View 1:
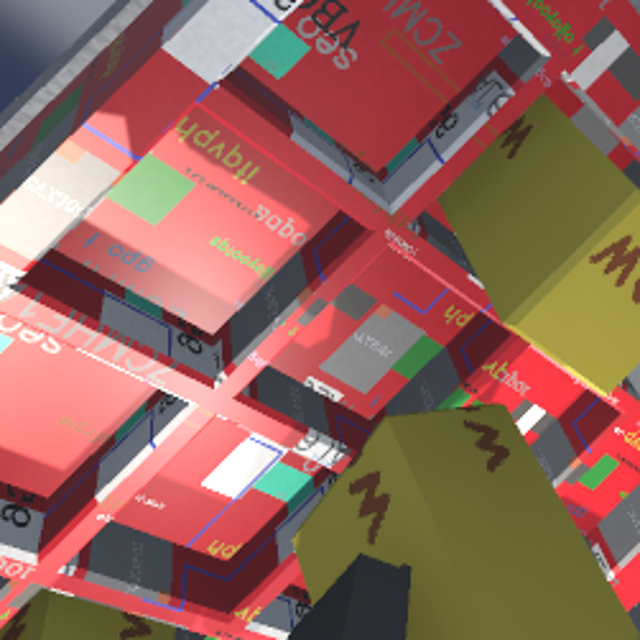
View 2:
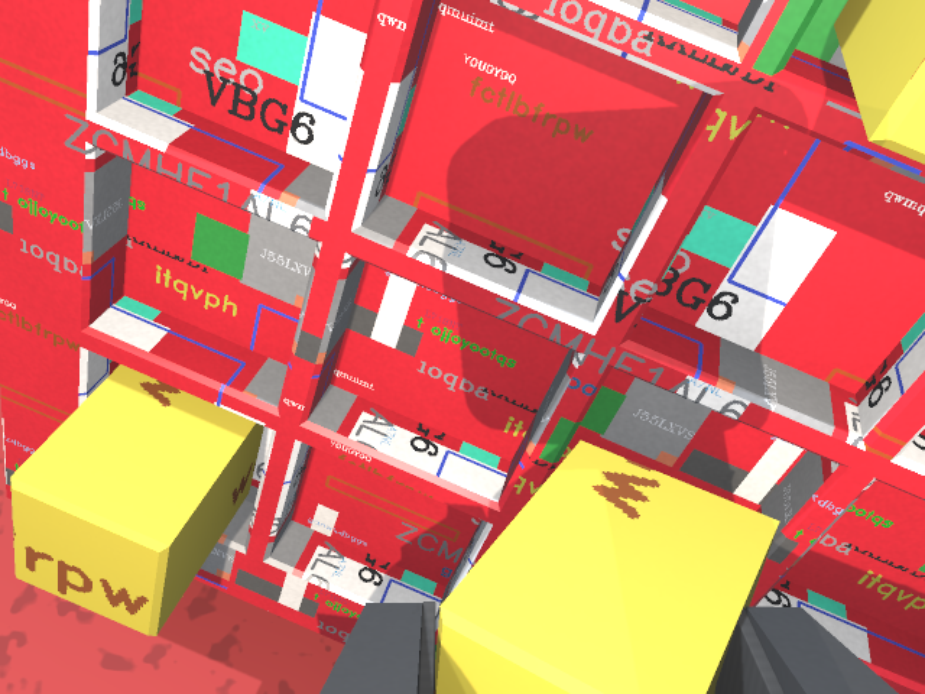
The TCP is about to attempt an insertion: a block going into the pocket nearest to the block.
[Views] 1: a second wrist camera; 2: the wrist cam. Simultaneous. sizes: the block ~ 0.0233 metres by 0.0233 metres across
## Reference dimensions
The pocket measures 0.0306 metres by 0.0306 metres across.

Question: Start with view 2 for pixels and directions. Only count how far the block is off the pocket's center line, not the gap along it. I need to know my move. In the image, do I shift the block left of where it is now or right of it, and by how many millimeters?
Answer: Right of it, 1 mm
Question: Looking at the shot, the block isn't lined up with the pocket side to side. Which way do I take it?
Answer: Right
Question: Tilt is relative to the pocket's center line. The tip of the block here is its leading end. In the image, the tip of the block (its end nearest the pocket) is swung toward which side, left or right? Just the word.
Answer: right
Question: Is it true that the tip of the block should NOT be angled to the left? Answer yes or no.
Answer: no
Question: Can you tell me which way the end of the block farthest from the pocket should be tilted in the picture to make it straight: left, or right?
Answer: Right
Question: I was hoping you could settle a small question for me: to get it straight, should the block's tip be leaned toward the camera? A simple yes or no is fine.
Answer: Yes
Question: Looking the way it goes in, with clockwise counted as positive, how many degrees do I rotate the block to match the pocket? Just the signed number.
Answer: +15.7
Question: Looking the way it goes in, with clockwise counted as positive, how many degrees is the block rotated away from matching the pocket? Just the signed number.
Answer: -15.7
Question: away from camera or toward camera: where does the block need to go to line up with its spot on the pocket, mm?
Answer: away from camera, 4 mm
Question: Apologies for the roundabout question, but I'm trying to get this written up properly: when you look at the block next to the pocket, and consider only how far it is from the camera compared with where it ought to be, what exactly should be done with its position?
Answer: Move it farther from the camera
